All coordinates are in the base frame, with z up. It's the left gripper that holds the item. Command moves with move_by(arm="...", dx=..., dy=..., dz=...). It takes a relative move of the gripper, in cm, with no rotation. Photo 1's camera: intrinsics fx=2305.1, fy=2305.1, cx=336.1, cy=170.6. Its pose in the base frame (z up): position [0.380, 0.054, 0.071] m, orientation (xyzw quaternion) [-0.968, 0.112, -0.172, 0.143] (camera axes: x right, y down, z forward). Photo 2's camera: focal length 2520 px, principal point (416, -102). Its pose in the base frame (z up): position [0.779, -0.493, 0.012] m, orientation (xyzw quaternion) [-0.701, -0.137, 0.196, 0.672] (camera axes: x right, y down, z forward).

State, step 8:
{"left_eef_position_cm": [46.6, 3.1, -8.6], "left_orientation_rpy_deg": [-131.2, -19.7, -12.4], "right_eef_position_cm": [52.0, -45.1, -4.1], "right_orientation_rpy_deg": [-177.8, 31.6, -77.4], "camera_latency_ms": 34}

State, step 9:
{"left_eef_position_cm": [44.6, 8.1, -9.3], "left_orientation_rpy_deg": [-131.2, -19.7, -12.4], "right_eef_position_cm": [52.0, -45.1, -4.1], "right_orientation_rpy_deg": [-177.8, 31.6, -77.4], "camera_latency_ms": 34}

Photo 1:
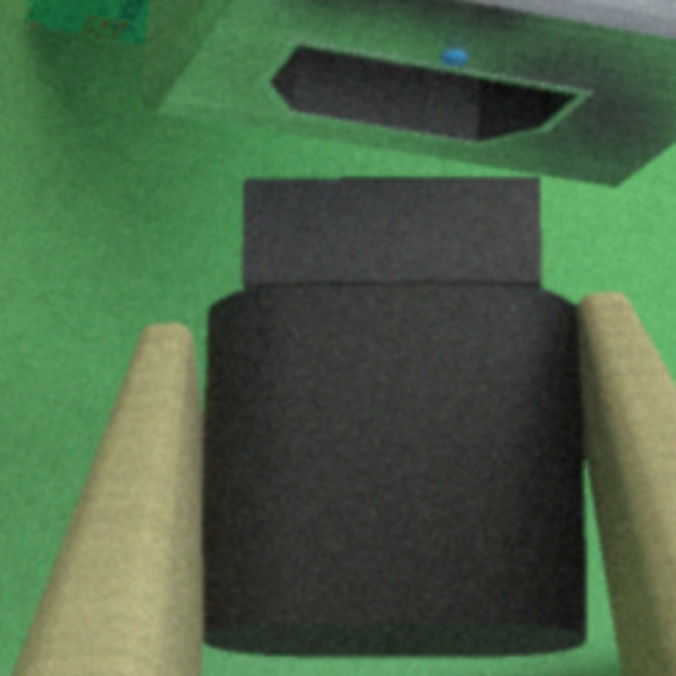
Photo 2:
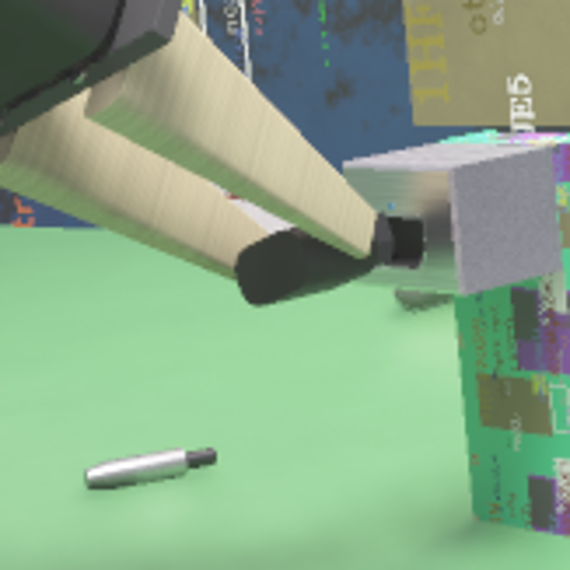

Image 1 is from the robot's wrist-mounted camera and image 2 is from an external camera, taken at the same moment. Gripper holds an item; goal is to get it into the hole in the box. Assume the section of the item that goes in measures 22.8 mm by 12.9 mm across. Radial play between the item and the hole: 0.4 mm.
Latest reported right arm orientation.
[-177.8, 31.6, -77.4]

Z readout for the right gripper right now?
-4.1

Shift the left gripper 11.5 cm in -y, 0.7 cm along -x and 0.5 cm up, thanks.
move_by(arm="left", dx=-0.7, dy=-11.5, dz=0.5)
